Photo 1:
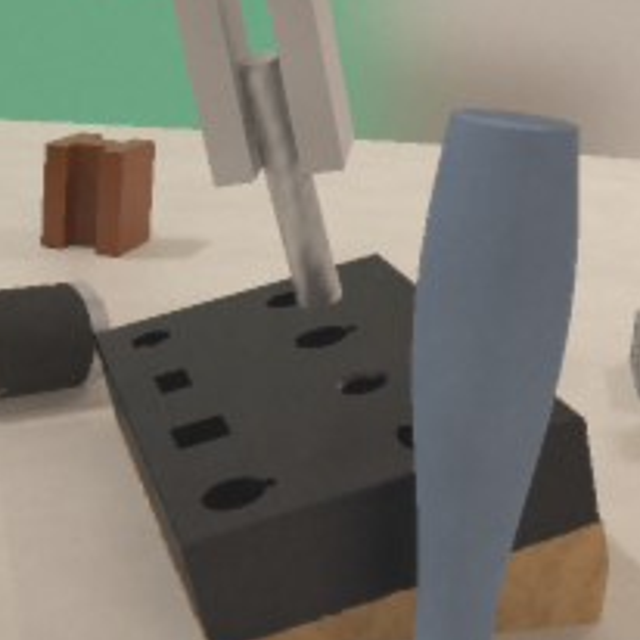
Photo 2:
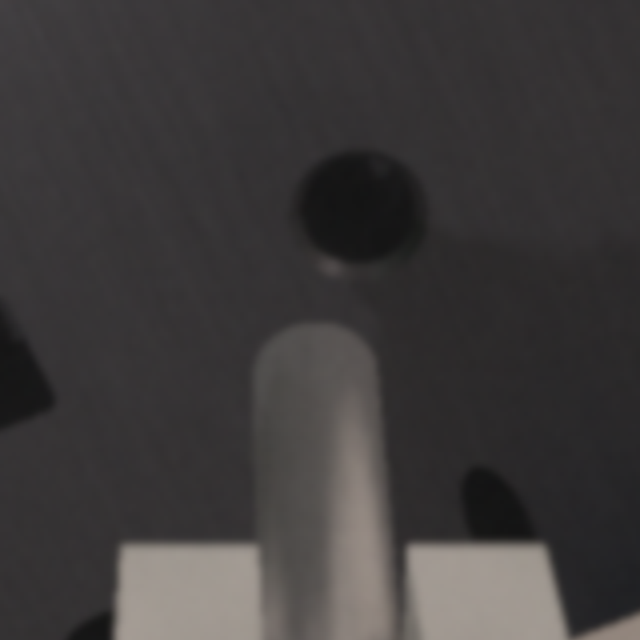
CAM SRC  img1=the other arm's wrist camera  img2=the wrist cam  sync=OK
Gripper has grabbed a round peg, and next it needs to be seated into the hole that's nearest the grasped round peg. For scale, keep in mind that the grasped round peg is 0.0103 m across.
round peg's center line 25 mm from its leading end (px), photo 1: (296, 207)
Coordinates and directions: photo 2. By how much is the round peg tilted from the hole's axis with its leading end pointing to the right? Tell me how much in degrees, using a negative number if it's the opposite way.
1.1
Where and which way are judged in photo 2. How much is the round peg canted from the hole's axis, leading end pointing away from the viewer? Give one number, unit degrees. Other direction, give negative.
-11.0
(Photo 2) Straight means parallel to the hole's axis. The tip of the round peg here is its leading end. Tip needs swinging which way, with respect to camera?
Away from the camera.
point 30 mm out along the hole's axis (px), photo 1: (338, 265)
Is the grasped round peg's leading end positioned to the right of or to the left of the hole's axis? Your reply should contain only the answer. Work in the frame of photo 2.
left
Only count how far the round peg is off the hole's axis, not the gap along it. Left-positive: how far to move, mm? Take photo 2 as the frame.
-5.3 mm
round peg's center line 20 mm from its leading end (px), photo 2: (322, 520)
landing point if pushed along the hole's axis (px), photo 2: (306, 259)
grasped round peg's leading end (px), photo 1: (321, 301)
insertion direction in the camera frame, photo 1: [0.16, 0.92, 0.35]
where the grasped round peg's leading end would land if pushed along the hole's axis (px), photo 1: (340, 392)
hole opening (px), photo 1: (362, 382)
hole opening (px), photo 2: (358, 215)
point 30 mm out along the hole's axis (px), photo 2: (378, 350)
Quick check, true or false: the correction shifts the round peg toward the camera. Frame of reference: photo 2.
True
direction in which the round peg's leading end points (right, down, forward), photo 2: [-0.01, -0.51, 0.86]
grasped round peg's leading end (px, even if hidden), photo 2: (314, 364)
